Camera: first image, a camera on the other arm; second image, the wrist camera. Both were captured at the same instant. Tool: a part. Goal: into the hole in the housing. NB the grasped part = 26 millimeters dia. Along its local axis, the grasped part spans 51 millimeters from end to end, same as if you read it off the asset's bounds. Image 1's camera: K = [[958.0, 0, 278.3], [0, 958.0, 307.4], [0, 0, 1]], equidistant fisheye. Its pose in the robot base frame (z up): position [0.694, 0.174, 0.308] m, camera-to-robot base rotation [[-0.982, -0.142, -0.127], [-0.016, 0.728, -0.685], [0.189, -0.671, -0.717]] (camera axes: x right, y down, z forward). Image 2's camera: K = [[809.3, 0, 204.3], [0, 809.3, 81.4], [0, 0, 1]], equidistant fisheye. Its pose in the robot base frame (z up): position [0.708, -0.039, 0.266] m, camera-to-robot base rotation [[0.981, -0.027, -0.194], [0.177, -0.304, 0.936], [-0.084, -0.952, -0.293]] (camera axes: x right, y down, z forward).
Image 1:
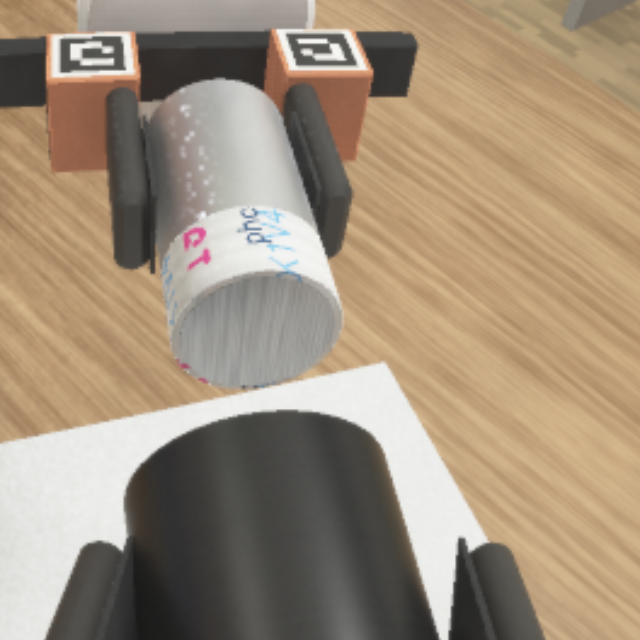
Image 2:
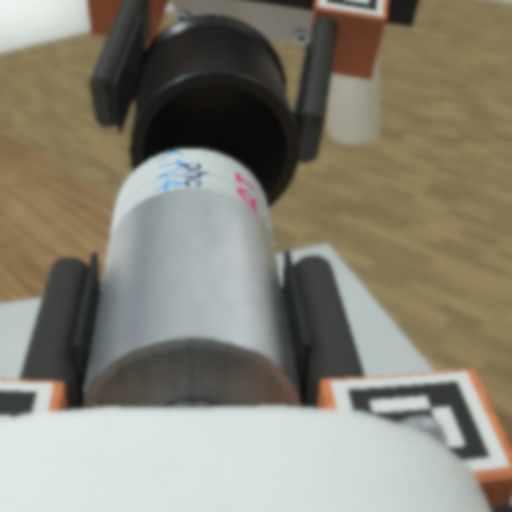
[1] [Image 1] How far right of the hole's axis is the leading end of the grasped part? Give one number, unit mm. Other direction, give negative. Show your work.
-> Tip at x=258, y=334, hole at x=256, y=489
Gap along the axis ≈ 26.8 mm
Pushed straight in, it lands at x=292, y=486
Its miss has a component of 36.0 px right
Scale that way ≈ 7.71 px/mm
Offset = 36.0 / 7.71 = 4.7 mm
=> +4.7
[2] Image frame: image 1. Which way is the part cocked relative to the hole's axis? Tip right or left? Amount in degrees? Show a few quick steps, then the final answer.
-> Tip at x=258, y=334
50 mm back along its center line: x=214, y=137
If it were straight, that would be at x=213, y=133
The difference has a component of 0.1 px right
At about 5.41 px/mm, that's 0.1 / 5.41 = 0.0 mm
Its tail end leans asin(0.0 / 50) = 0° that way
=> 0 degrees
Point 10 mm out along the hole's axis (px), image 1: x=243, y=427
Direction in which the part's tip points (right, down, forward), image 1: [0.18, 0.71, -0.68]
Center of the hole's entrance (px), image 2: x=215, y=152
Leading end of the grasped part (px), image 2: x=191, y=217
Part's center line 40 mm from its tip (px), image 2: x=191, y=370
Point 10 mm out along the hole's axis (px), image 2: x=216, y=174
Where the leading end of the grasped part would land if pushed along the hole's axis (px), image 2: x=190, y=154
